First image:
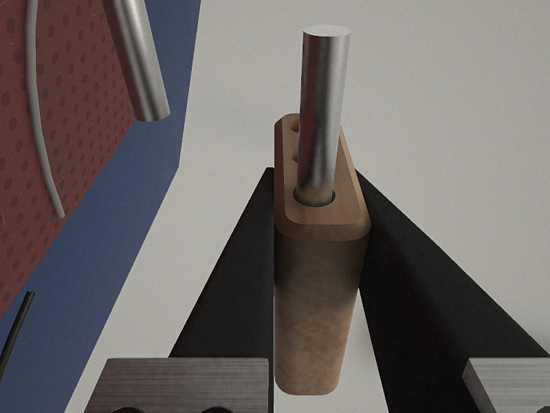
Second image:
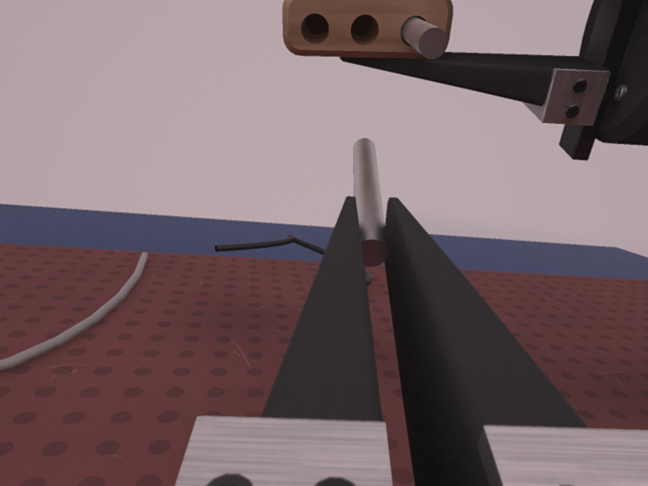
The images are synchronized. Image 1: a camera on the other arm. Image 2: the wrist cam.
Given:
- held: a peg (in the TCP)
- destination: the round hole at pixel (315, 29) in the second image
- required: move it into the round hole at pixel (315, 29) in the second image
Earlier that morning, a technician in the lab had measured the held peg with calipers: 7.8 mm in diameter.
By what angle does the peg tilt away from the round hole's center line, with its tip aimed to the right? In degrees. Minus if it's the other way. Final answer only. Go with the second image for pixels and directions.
+1

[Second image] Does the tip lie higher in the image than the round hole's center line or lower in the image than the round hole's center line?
lower

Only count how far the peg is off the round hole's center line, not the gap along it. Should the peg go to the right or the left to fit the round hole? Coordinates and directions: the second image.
It should go to the left.

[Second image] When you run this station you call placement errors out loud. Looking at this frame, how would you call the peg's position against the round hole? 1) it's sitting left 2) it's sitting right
2

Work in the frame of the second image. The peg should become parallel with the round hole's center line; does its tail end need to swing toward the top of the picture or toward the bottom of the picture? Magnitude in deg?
3 deg up
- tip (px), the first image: (152, 114)
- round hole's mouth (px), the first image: (304, 126)
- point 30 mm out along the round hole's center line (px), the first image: (310, 10)
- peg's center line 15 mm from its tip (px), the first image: (134, 46)
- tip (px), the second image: (364, 148)
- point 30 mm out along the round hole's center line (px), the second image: (310, 39)
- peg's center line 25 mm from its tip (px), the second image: (366, 179)
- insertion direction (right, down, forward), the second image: [0.02, -0.51, 0.86]
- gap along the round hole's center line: 11.7 mm
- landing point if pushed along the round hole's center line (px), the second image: (362, 138)
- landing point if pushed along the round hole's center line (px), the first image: (162, 158)

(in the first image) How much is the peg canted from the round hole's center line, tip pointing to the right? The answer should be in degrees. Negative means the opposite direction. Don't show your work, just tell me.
+3
